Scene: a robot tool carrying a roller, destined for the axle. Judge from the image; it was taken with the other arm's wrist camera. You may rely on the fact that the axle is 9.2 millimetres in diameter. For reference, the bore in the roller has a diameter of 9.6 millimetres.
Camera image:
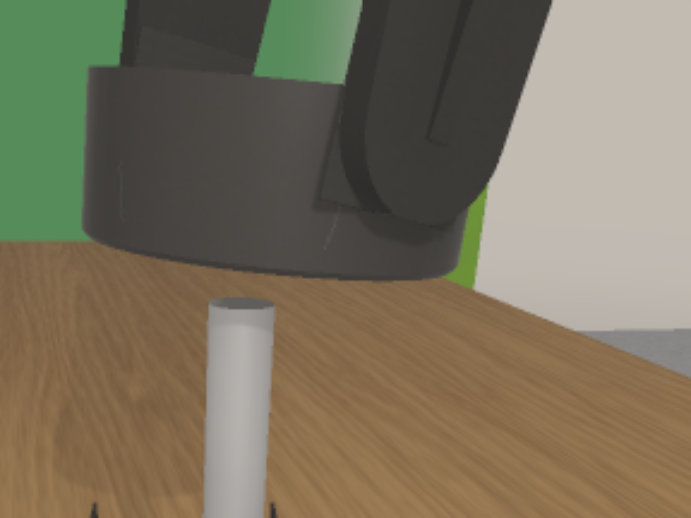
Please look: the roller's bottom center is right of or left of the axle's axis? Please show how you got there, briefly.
Bottom at (267, 249), axle at (241, 303)
Gap along the axis ≈ 7.0 mm
Pushed straight on, it lands at (265, 301)
Its miss has a component of 23.4 px right
Scale that way ≈ 7.19 px/mm
Offset = 23.4 / 7.19 = 3.3 mm
So: right

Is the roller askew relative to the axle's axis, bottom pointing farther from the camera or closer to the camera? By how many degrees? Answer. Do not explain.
1 degree closer

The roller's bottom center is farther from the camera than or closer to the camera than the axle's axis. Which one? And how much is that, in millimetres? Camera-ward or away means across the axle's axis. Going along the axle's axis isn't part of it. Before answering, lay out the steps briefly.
Bottom at (267, 249), axle at (241, 303)
Gap along the axis ≈ 7.0 mm
Pushed straight on, it lands at (265, 301)
Its miss has a component of 2.8 px farther from the camera
Scale that way ≈ 1.31 px/mm
Offset = 2.8 / 1.31 = 2.1 mm
So: 2.1 mm farther

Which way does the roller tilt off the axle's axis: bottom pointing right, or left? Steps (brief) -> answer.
Bottom at (267, 249)
10 mm back along its center line: (277, 170)
If it were straight, that would be at (271, 170)
The difference has a component of 5.3 px right
At about 7.56 px/mm, that's 5.3 / 7.56 = 0.7 mm
Its top leans asin(0.7 / 10) = 4° that way, so its bottom points left
So: left

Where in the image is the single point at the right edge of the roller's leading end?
(453, 267)

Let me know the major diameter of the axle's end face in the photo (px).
66

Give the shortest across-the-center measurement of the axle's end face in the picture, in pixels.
12

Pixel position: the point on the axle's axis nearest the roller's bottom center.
(243, 250)

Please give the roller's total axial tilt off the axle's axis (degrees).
4
